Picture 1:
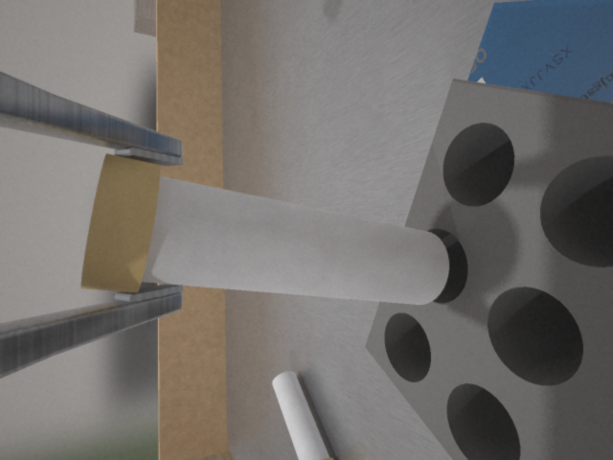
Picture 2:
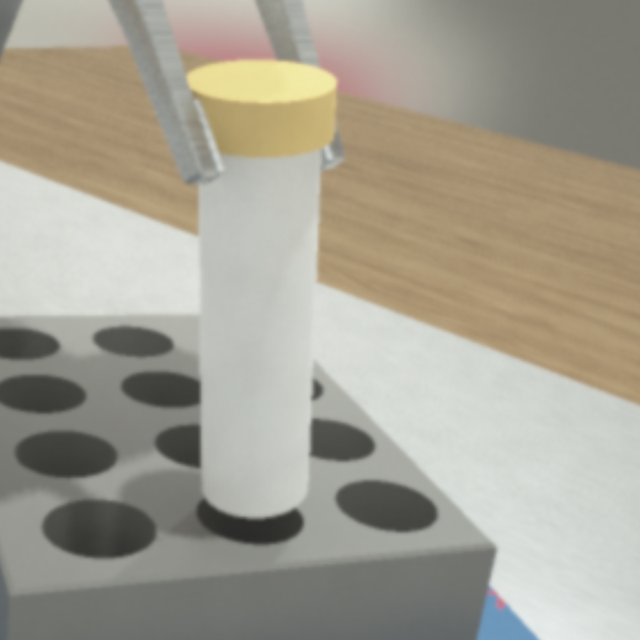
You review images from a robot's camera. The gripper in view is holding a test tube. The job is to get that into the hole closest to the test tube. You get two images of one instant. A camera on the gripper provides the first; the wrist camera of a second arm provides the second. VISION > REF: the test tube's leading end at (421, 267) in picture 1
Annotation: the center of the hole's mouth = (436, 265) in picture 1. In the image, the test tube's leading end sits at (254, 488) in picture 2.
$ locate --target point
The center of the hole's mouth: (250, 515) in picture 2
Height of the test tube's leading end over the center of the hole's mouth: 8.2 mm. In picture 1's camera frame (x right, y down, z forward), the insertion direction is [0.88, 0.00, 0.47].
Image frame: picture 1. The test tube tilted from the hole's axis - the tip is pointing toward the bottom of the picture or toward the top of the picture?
Down
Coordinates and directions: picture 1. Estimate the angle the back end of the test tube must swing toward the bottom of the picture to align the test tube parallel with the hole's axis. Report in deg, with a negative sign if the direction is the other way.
9
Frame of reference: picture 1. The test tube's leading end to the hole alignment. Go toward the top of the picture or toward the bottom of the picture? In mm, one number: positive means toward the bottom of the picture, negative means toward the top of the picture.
0
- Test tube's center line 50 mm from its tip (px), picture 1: (308, 251)
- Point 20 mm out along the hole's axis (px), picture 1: (398, 268)
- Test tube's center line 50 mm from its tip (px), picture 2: (257, 323)
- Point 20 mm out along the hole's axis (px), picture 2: (259, 450)
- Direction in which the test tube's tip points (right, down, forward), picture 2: [-0.02, 0.88, 0.47]
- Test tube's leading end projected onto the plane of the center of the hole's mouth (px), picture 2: (251, 515)
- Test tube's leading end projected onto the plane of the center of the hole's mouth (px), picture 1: (436, 266)
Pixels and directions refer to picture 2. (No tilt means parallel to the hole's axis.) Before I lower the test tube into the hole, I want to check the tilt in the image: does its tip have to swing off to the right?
No
